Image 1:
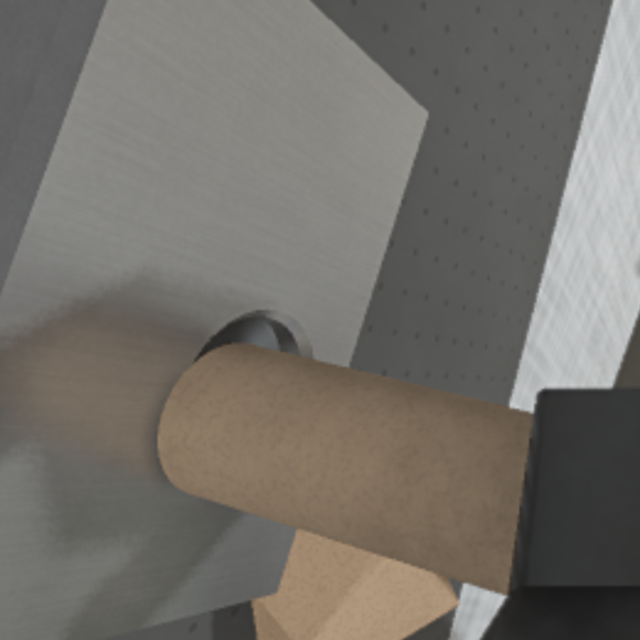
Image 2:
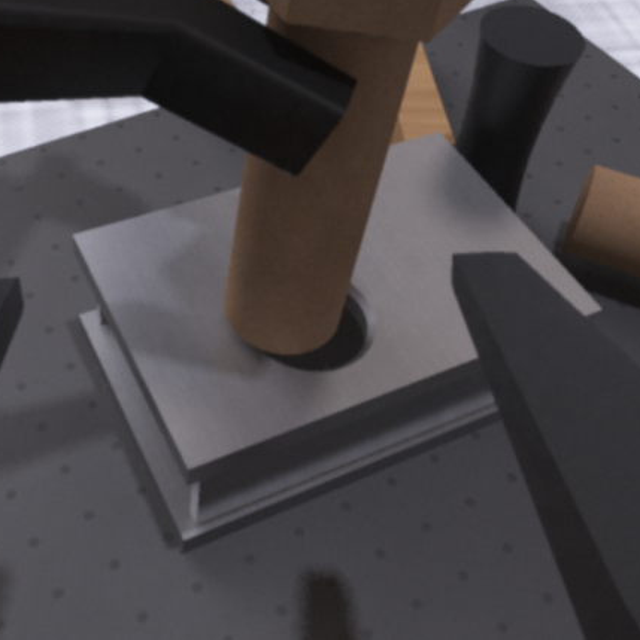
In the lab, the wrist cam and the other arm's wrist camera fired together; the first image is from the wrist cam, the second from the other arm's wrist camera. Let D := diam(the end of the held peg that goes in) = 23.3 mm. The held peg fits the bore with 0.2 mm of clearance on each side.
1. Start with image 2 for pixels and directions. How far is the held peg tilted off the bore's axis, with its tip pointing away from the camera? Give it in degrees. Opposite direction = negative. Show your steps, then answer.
Tip at [281, 308]
50 mm back along its center line: [325, 109]
If it were straight, that would be at [313, 113]
The difference has a component of 6.3 px farther from the camera
At about 3.85 px/mm, that's 6.3 / 3.85 = 1.6 mm
Its tail end leans asin(1.6 / 50) = 2° that way, so its tip points closer to the camera
Answer: -2
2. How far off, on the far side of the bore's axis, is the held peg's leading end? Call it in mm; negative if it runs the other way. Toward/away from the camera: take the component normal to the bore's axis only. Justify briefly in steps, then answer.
Image 2: tip at [281, 308], bore at [310, 318]
Image 1: tip at [228, 419], bore at [253, 391]
Let g be the gap along the axis, d the offset away from image 2's camera, and s the offset to the right in image 2
s ≈ -5.9 mm
In image 2 it looks 0.8 mm out along the axis: 0.64 g + 0.77 d + 0.02 s = 0.8
In image 1 it looks -1.7 mm out along the axis: 0.76 g - 0.57 d + 0.31 s = -1.7
Solving: g = 0.7 mm, d = 0.6 mm
Answer: 0.6
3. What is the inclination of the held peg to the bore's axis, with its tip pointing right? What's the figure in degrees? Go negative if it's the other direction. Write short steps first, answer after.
Tip at [281, 308]
50 mm back along its center line: [325, 109]
If it were straight, that would be at [313, 113]
The difference has a component of 10.3 px right
At about 6.16 px/mm, that's 10.3 / 6.16 = 1.7 mm
Its tail end leans asin(1.7 / 50) = 2° that way, so its tip points left
Answer: -2
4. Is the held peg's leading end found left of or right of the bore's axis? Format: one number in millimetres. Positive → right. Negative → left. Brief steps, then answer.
Tip at [281, 308], bore at [310, 318]
Gap along the axis ≈ 0.7 mm
Pushed straight in, it lands at [281, 310]
Its miss has a component of 29.8 px left
Scale that way ≈ 5.02 px/mm
Offset = 29.8 / 5.02 = 5.9 mm
Answer: -5.9
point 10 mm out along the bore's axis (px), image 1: [305, 408]
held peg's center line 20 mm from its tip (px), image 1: [339, 450]
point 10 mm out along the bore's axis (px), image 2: [316, 285]
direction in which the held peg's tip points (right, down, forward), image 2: [-0.11, 0.70, 0.70]
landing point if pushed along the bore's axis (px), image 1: [224, 417]
